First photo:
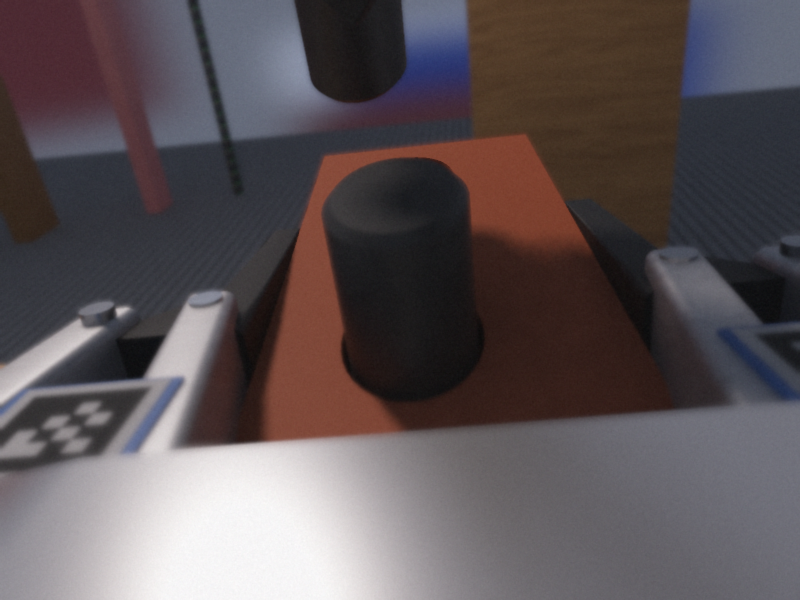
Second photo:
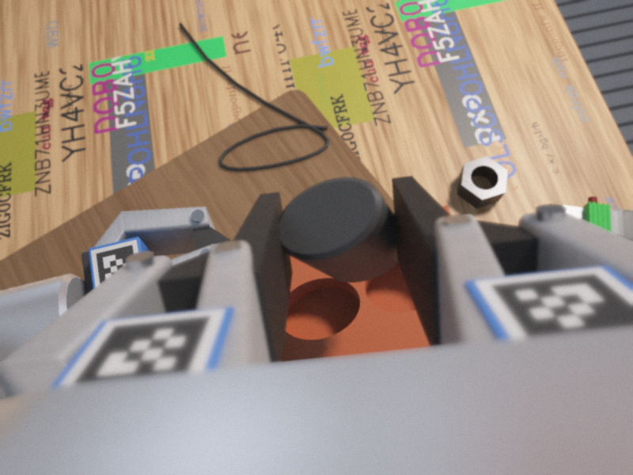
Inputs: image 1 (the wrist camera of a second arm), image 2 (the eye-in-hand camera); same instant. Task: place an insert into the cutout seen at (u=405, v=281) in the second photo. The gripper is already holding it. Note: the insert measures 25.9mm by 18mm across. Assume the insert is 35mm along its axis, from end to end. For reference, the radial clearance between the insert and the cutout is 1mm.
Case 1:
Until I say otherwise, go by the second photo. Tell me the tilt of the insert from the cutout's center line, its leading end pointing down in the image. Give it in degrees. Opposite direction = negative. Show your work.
Leading end at (364, 250)
30 mm back along its center line: (332, 222)
If it were straight, that would be at (361, 210)
The difference has a component of 10.0 px down in the image
At about 4.03 px/mm, that's 10.0 / 4.03 = 2.5 mm
Its tail end leans asin(2.5 / 30) = 5° that way, so its leading end points up in the image
Final answer: -5

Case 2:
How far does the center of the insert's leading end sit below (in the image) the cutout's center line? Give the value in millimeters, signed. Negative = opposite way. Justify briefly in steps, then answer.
Leading end at (364, 250), cutout at (405, 281)
Gap along the axis ≈ 25.9 mm
Pushed straight in, it lands at (366, 273)
Its miss has a component of 8.9 px up in the image
Scale that way ≈ 2.9 px/mm
Offset = 8.9 / 2.9 = 3.1 mm
Final answer: -3.1

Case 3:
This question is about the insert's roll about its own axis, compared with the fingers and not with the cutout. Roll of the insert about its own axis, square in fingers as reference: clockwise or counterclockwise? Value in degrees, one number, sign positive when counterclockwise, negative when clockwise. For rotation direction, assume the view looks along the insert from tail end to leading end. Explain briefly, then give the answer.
Across its leading end, its midline runs from (328, 264) to (402, 235)
Square in the fingers, that would run from (326, 257) to (404, 243)
So it's rolled about 12° counterclockwise
Final answer: 12

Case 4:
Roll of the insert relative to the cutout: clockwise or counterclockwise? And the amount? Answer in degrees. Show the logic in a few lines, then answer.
Across its leading end, its midline runs from (328, 264) to (402, 235)
Matched to the cutout, that would run from (327, 264) to (402, 235)
So it's rolled about 0°
Final answer: 0°

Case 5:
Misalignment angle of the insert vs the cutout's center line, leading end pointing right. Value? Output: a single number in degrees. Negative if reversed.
13

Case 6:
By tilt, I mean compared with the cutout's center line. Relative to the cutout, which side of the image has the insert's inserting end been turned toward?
Right
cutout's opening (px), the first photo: (408, 178)
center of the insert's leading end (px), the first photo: (359, 72)
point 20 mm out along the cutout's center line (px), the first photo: (398, 86)
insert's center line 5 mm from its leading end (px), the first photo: (355, 45)
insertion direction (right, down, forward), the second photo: [0.11, 0.33, 0.94]
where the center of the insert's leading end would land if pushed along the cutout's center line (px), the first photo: (377, 202)
